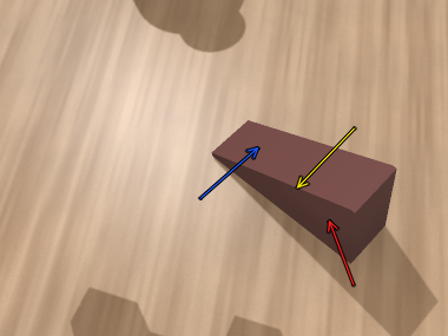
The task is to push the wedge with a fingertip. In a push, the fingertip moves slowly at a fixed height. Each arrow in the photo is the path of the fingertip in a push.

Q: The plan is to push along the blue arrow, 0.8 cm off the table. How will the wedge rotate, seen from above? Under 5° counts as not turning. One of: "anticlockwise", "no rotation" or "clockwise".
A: clockwise
